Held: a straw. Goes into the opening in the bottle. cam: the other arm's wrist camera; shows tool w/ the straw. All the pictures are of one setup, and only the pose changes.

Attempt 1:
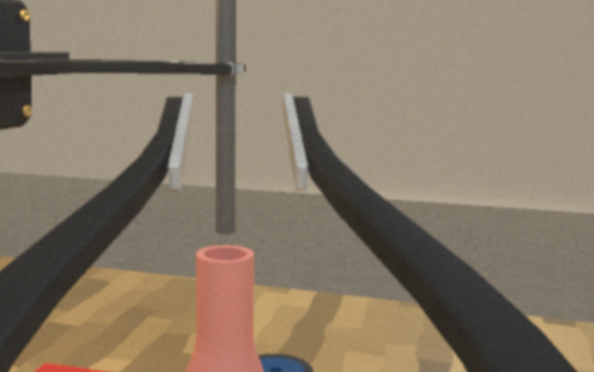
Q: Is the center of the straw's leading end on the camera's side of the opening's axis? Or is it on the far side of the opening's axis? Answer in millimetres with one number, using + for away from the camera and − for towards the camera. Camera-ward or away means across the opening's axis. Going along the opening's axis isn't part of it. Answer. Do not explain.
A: 0.0
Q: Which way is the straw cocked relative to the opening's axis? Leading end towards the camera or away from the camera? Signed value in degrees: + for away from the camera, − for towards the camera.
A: 0.0
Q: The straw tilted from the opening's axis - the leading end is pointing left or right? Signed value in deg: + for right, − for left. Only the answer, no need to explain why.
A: 0.0
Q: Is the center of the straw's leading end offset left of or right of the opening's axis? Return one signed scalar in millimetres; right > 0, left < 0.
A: 0.0
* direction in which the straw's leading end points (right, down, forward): [0.00, 1.00, 0.09]

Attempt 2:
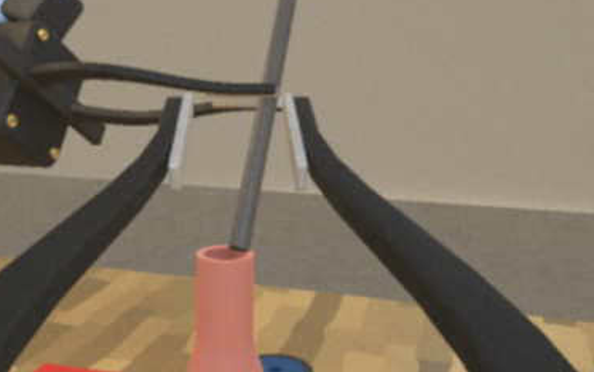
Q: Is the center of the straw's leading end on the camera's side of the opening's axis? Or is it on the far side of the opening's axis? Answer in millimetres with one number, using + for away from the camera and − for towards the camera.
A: -15.6
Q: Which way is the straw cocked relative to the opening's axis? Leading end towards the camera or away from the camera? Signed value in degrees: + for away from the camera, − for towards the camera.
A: -30.6
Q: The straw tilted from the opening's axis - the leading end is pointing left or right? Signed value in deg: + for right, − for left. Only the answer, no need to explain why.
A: -11.0
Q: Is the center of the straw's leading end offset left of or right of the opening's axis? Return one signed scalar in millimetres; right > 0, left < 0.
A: 5.2
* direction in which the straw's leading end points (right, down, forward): [-0.19, 0.89, -0.42]

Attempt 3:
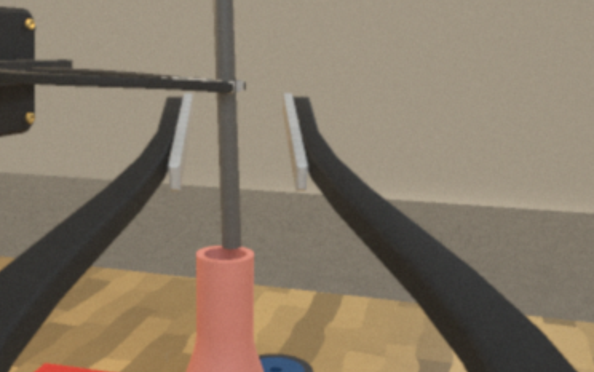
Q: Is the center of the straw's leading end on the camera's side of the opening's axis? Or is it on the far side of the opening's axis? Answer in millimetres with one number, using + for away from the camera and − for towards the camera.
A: 5.0
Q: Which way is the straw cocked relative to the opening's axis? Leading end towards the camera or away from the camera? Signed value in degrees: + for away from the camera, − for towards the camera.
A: -0.8
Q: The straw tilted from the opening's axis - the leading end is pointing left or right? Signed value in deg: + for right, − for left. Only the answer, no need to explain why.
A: 2.2
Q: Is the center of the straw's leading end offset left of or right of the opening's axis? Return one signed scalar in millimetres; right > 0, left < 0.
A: 2.6
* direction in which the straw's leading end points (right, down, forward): [0.03, 1.00, 0.08]

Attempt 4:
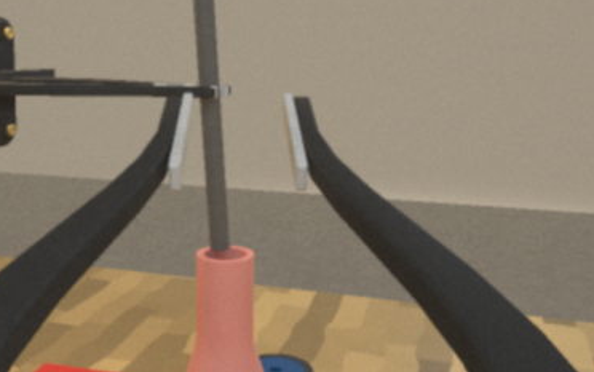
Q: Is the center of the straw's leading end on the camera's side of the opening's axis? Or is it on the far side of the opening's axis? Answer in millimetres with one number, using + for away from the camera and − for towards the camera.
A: 4.4
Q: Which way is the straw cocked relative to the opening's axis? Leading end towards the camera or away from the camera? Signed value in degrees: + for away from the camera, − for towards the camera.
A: 8.7
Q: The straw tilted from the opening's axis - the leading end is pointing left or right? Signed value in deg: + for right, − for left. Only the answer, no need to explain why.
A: 3.6
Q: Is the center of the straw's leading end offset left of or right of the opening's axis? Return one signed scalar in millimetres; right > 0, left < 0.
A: -2.1
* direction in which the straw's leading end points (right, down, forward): [0.05, 0.97, 0.24]

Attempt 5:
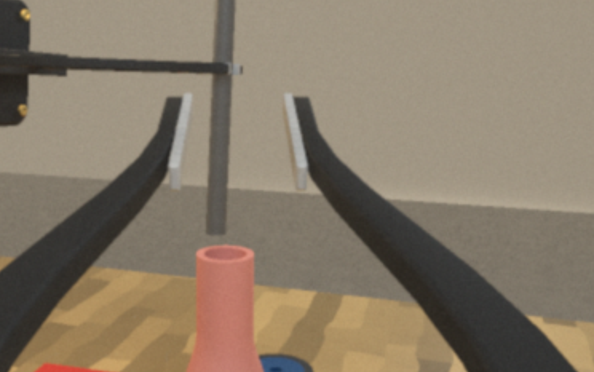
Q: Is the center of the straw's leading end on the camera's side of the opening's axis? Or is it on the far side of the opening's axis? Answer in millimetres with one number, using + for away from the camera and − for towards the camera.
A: -2.1
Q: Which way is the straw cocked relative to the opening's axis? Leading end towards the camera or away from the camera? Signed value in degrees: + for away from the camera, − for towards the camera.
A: -3.0
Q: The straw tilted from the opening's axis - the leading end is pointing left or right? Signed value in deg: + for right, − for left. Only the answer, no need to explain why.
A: -2.3
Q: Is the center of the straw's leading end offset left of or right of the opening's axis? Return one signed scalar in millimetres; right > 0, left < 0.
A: -3.7
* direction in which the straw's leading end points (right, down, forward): [-0.04, 1.00, 0.04]

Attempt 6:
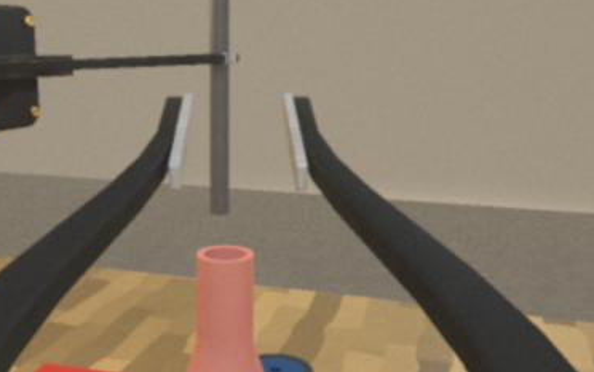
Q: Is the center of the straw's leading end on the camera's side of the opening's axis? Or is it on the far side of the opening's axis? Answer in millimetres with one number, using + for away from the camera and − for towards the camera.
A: 15.2
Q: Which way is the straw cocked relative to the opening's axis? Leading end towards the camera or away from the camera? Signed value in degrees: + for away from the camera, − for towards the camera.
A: -3.4
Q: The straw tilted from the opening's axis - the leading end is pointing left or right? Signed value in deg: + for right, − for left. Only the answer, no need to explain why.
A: 0.1
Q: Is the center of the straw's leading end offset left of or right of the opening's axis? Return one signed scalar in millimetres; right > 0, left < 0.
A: -2.3
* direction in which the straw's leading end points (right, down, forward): [0.00, 1.00, 0.03]

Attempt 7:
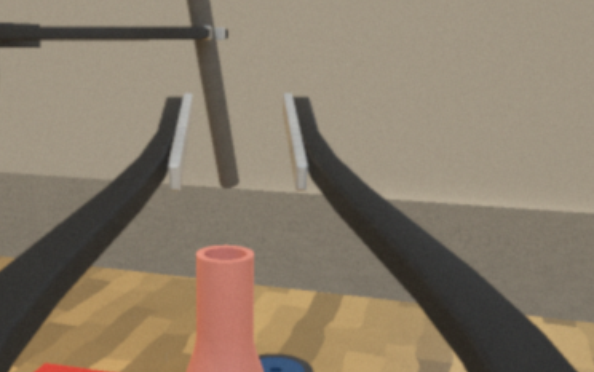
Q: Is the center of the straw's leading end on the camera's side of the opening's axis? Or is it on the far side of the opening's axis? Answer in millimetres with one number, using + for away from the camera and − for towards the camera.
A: 1.2
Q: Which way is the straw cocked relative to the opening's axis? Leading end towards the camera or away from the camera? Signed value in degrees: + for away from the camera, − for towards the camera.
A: 24.7
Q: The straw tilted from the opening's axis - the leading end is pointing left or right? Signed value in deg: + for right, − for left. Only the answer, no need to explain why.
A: 8.2
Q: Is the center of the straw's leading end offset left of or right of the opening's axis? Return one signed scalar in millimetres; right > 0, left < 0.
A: 1.6
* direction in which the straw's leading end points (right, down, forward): [0.13, 0.86, 0.50]

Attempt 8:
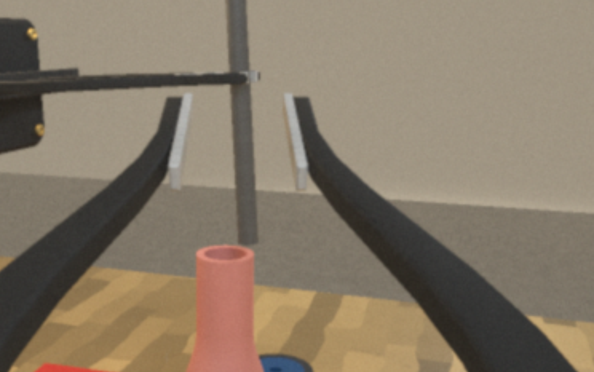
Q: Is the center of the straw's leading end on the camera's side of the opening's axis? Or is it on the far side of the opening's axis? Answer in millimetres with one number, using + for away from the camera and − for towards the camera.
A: -3.6
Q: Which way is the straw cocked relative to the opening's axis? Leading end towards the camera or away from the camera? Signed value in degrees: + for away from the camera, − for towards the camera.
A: -0.1
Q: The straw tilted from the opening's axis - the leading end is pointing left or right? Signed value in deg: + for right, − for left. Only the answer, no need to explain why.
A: 3.2
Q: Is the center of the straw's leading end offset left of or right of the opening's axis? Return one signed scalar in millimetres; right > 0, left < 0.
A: 8.9
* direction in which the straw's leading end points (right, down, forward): [0.05, 0.99, 0.09]
